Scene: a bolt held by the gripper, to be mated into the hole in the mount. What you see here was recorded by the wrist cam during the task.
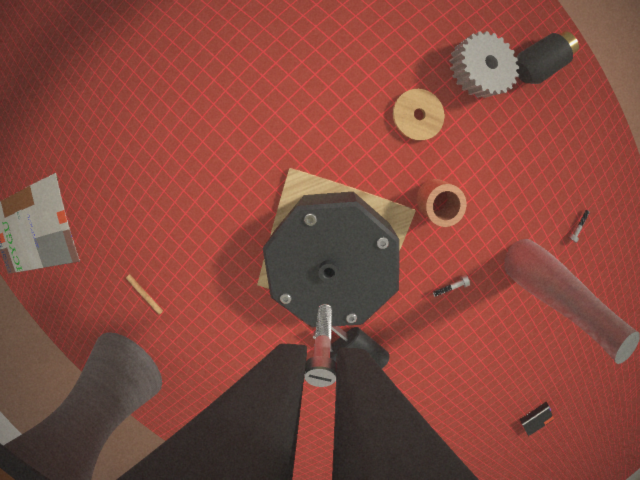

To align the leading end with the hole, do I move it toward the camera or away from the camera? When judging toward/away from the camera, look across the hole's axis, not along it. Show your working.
Leading end at (325, 309), hole at (328, 273)
Gap along the axis ≈ 55.5 mm
Pushed straight in, it lands at (329, 244)
Its miss has a component of 28.9 px toward the camera
Scale that way ≈ 2.06 px/mm
Offset = 28.9 / 2.06 = 14.0 mm
=> away
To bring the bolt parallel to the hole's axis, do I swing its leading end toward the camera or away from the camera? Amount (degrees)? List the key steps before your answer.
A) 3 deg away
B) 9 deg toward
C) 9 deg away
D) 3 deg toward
Leading end at (325, 309)
20 mm back along its center line: (321, 364)
If it were straight, that would be at (321, 354)
The difference has a component of 10.8 px away from the camera
At about 3.29 px/mm, that's 10.8 / 3.29 = 3.3 mm
Its back end leans asin(3.3 / 20) = 9° that way, so its leading end points toward the camera
=> C
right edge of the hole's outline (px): (333, 273)
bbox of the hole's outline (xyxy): [323, 268, 333, 278]
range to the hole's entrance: 14.3 cm
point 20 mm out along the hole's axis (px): (327, 293)
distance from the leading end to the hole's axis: 14.0 mm
